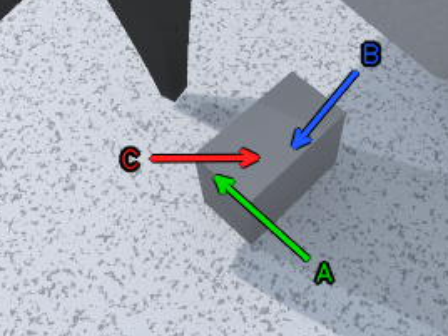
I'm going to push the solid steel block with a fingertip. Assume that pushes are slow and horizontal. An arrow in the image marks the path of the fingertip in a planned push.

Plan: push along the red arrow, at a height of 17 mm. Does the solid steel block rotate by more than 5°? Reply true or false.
true
